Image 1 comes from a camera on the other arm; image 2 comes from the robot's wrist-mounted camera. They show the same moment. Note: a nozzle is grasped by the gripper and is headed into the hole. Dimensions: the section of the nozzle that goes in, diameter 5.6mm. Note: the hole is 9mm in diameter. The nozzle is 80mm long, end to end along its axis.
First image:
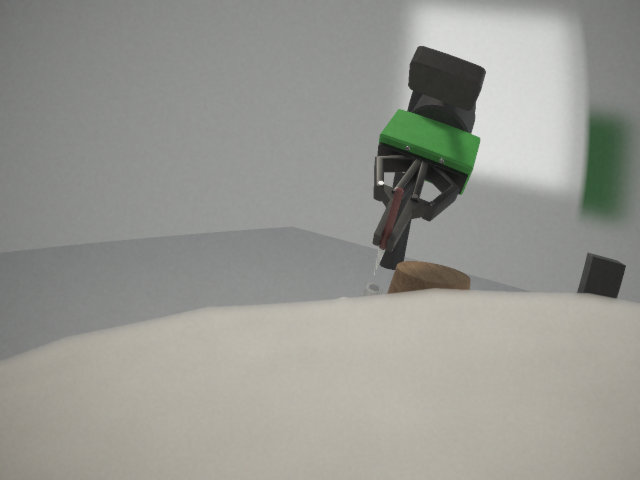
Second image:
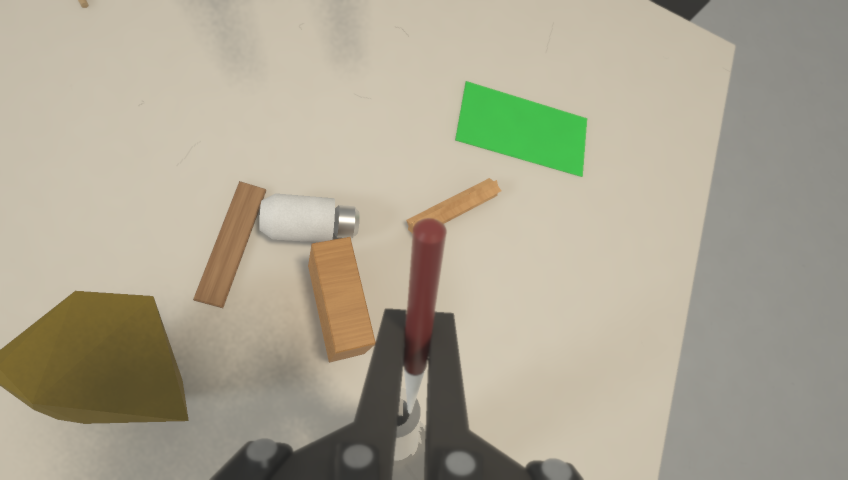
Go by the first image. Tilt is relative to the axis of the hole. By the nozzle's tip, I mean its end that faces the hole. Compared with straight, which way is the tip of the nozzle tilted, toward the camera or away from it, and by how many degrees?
Away from the camera, 6°
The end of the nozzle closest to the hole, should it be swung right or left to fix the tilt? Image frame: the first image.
It should be swung left.
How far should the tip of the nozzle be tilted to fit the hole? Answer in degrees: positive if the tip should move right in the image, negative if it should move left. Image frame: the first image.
-2°
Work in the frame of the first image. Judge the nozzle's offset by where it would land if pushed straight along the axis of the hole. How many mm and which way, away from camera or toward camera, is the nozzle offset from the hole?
3.3 mm away from the camera.
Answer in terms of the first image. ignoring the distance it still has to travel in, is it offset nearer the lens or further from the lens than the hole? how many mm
further from the lens, 3.3 mm
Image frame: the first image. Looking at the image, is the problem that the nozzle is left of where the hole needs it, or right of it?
It's left of it.
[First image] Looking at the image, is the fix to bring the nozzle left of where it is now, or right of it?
The fix is to bring it right.
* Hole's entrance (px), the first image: (374, 287)
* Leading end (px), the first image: (373, 274)
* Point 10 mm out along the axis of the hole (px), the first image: (377, 278)
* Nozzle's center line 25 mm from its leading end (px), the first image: (381, 250)
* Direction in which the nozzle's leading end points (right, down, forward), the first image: [-0.15, 0.81, 0.57]
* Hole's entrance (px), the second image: (395, 411)
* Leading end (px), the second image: (409, 411)
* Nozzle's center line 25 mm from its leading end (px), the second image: (414, 371)
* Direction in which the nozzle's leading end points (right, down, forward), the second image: [-0.06, 0.64, 0.76]
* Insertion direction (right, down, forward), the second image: [-0.04, 0.56, 0.83]
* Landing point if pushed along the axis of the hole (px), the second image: (409, 422)
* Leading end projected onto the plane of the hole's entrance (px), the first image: (370, 283)
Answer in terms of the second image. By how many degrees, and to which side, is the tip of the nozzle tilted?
2° to the left
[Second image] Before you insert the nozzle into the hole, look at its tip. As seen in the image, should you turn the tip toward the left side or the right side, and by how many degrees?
The right side, 2 degrees
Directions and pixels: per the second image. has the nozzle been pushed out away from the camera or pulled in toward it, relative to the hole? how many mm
pulled in toward the camera, 3.1 mm
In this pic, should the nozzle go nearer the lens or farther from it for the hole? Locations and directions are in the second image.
Farther
